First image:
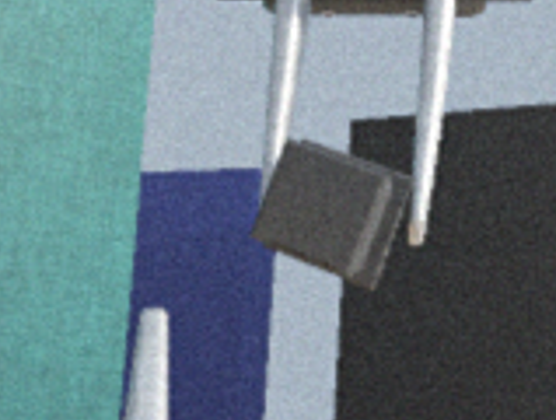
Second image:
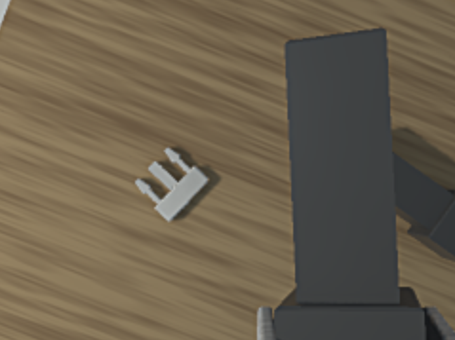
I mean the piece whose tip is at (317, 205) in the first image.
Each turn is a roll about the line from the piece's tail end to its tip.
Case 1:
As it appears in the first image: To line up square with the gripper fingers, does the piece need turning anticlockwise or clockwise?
Anticlockwise
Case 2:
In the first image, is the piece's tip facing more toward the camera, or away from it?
Toward
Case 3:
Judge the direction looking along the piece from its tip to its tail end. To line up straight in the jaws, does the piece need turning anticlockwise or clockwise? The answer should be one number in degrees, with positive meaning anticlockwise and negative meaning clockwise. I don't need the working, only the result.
+17
